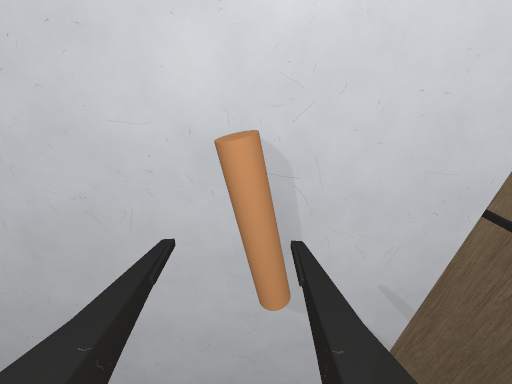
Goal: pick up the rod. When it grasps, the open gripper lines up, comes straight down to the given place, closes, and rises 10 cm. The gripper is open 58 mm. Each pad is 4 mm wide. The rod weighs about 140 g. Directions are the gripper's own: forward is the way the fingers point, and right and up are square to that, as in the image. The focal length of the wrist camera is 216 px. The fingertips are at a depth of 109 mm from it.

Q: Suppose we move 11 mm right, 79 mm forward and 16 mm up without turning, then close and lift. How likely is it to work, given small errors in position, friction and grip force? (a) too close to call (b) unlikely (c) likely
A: c

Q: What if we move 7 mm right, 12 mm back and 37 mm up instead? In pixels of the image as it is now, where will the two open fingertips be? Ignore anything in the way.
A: [171, 182] and [322, 185]

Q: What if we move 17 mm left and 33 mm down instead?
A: [153, 288] and [256, 289]

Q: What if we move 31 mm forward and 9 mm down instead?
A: [193, 222] and [282, 224]

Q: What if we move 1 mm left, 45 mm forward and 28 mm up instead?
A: [192, 162] and [283, 163]

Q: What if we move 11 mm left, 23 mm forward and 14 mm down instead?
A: [172, 237] and [265, 238]

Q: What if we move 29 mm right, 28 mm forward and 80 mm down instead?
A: [238, 304] and [313, 305]

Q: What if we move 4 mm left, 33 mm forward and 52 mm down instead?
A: [194, 271] and [272, 272]
